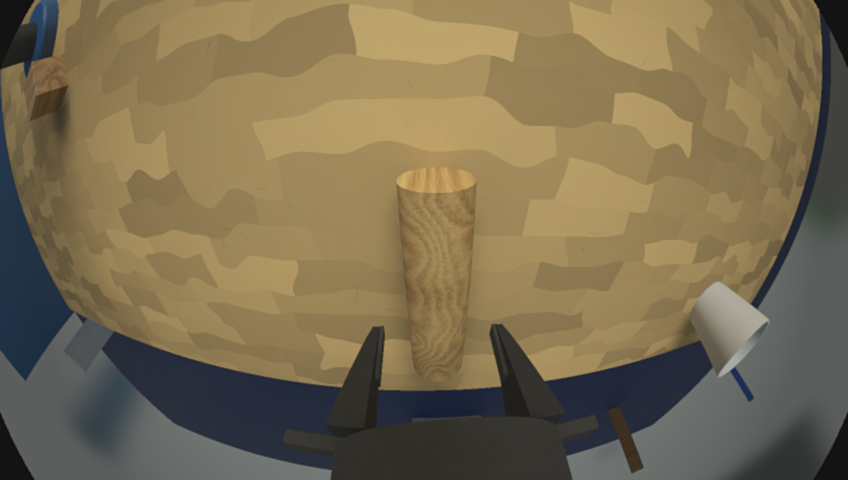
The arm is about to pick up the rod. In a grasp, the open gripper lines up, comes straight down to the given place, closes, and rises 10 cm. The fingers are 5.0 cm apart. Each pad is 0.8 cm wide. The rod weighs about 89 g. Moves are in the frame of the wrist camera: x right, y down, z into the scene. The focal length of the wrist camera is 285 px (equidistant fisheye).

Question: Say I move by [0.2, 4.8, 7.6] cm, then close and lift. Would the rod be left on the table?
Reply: No

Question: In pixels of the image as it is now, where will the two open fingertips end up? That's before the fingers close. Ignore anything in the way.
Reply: [402, 358] and [467, 357]
